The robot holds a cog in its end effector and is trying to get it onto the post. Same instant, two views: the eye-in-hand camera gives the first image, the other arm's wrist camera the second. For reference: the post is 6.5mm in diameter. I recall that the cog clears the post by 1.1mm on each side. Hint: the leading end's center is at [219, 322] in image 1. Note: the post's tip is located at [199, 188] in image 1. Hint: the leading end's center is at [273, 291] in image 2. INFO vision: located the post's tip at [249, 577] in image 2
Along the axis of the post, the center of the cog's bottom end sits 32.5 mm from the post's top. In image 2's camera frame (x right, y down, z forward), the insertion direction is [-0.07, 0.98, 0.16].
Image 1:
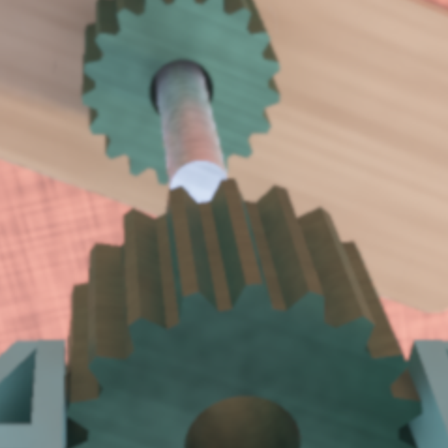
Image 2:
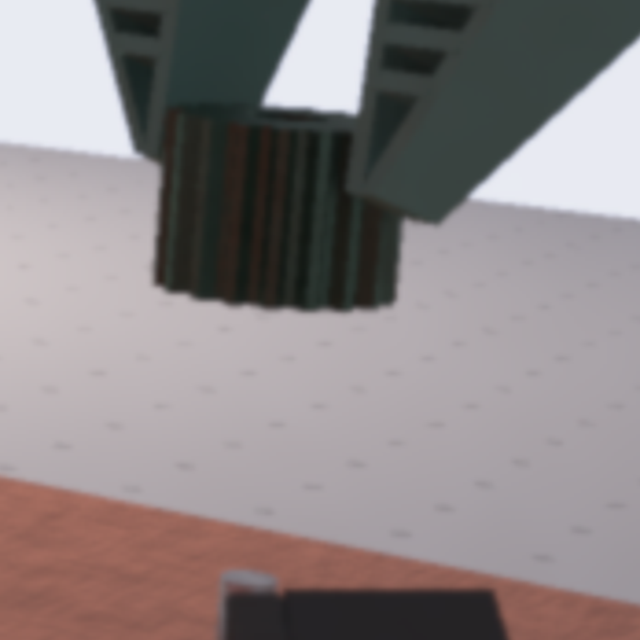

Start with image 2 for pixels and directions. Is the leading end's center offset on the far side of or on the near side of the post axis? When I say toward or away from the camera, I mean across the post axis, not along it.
Near side
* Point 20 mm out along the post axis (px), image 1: [214, 268]
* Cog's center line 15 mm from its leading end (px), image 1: [236, 414]
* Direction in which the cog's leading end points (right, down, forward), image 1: [0.00, -0.55, 0.83]
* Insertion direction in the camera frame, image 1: [0.00, -0.55, 0.83]
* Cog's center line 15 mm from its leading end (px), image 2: [284, 155]
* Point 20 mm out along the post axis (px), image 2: [264, 402]
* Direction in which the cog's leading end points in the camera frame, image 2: [-0.07, 0.98, 0.16]
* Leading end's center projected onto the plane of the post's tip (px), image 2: [249, 579]
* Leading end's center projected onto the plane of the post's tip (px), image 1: [194, 182]
